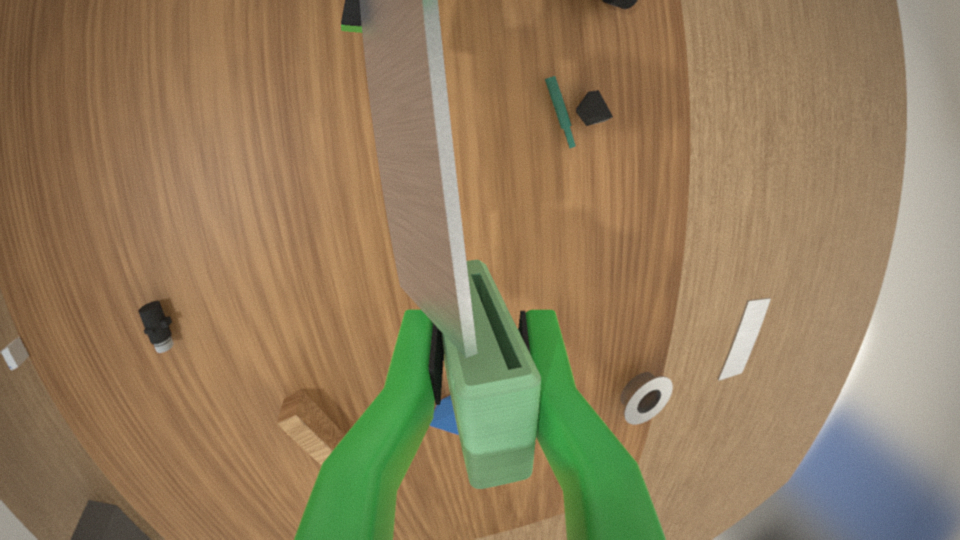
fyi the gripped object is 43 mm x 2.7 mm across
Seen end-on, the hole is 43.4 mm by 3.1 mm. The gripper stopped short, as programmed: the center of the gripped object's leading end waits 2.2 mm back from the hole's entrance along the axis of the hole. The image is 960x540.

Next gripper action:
Swing the gripped object's tail end 2° to the right and 5° nearer to the camera, pivoting on its tip. Turn it 18° clockwise, as seen from its tail end. Shift the gripped object 15.3 mm to the right and 1.5 mm further from the camera. Then push it straight in.
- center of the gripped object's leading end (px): [431, 314]
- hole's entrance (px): [491, 312]
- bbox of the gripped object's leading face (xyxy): [400, 284, 477, 358]
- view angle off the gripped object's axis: 61°
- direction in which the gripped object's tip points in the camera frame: [0.10, 0.91, 0.39]
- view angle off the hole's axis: 55°
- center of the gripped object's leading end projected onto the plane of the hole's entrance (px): [432, 321]
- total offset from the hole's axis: 15.4 mm
